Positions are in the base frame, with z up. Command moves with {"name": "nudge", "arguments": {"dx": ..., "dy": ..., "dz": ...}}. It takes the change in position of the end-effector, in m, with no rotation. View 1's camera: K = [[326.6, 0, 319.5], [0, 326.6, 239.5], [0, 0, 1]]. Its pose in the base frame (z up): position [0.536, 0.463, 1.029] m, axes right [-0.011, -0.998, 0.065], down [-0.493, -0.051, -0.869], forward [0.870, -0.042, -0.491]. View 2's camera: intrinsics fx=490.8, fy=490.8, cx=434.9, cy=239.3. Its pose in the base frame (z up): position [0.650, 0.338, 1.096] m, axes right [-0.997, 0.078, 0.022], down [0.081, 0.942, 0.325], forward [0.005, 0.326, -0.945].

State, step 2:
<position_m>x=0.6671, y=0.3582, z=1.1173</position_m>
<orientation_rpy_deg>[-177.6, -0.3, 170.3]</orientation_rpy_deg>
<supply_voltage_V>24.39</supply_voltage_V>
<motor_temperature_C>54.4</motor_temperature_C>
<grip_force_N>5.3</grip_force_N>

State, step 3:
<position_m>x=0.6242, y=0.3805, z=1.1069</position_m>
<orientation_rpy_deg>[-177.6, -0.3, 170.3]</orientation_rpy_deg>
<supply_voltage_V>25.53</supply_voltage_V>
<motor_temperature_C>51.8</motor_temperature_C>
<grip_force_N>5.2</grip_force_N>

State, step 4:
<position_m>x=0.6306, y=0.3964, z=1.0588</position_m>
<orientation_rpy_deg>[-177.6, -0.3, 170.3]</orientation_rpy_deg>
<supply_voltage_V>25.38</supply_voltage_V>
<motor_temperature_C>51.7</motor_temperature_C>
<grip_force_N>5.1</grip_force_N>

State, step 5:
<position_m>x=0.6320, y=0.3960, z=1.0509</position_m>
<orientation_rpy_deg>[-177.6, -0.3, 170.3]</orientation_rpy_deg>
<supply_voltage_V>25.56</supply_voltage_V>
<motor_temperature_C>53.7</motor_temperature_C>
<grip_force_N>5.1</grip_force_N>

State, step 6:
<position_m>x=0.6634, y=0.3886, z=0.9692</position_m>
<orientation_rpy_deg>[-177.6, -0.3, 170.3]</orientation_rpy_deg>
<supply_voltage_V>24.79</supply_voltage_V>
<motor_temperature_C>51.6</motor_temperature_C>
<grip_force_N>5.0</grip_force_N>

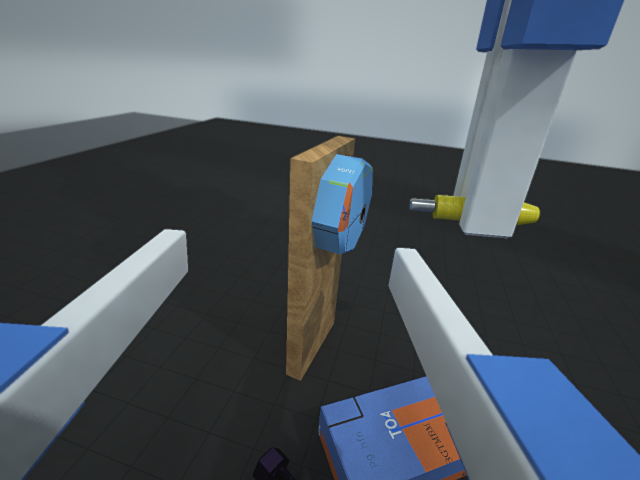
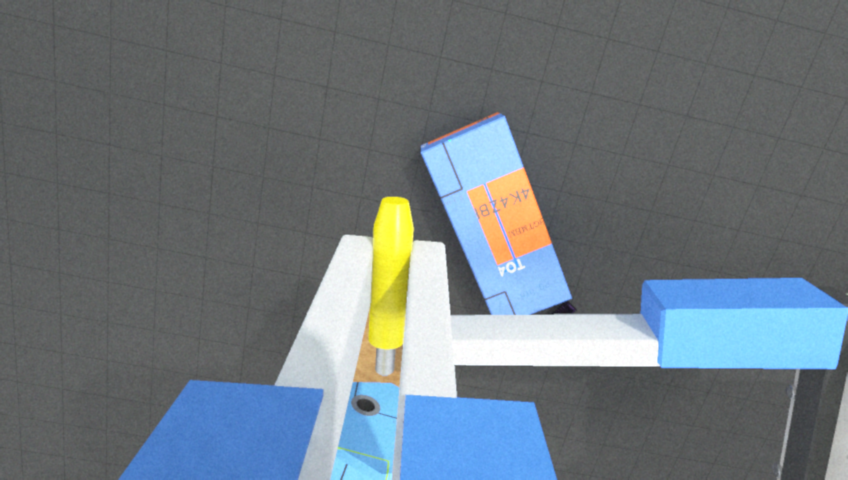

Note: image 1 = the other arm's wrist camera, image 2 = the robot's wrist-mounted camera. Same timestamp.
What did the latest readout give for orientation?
[-177.6, -0.3, 170.3]
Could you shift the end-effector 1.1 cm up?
{"name": "nudge", "arguments": {"dx": 0.0000, "dy": 0.0000, "dz": 0.0110}}
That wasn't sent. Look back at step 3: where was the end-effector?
x=0.6242, y=0.3805, z=1.1069
